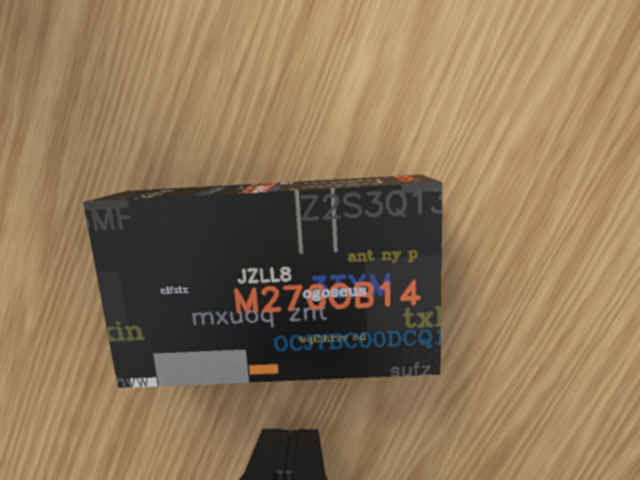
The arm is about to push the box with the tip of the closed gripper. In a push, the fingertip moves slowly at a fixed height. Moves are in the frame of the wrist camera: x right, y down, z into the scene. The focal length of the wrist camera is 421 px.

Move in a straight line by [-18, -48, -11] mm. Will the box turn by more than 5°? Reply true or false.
true

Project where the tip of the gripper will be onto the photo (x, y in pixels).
[220, 292]

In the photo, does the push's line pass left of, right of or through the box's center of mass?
Left of it
